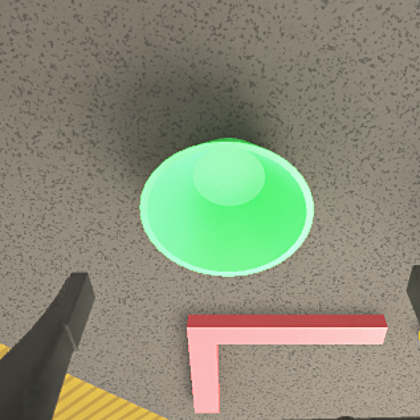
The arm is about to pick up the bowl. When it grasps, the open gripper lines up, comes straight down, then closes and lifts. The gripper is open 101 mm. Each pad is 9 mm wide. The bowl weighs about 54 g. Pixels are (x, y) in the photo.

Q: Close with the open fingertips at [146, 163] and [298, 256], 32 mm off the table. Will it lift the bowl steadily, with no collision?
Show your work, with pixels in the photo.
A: Way in: clear.
The fingers overlap it by 6 mm from their tips.
Width at the pads: 86 mm
Once gripped, the pads press on it head-on.
Weight: about 54 g
Center of mass: [228, 191], 3 mm horizontally from the middle of where it's gripped
The pads can hold that.
Answer: Yes
